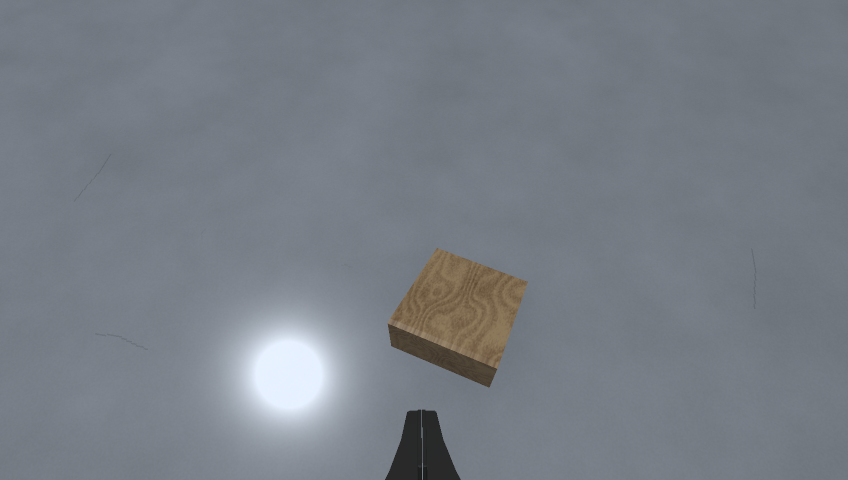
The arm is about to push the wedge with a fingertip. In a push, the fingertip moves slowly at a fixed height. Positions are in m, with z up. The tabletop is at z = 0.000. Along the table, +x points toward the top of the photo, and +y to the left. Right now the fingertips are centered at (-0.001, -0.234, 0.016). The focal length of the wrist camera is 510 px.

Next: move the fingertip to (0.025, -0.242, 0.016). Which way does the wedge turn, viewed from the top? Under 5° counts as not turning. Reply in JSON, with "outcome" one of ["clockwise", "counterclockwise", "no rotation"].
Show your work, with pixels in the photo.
The push goes from (421, 415) to (447, 339).
In the photo, it goes mostly up.
The center of mass is at (456, 319). Projected to the push's height, it's at (458, 311).
The push's line passes through the center of mass.
Pushing up, through the center of mass, slides it with almost no turn.
Answer: {"outcome": "no rotation"}
